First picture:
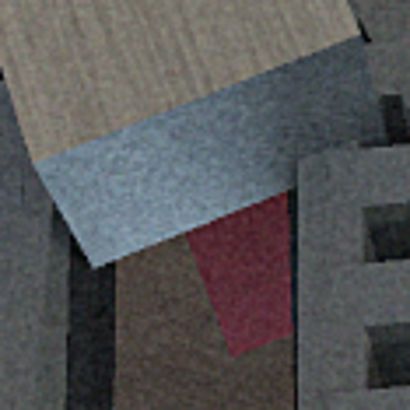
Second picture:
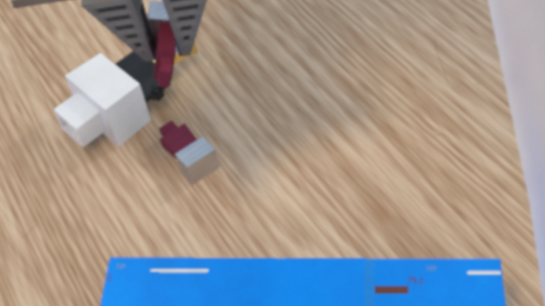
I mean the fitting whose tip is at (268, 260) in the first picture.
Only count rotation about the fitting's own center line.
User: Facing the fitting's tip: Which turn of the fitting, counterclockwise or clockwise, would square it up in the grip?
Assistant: Counterclockwise
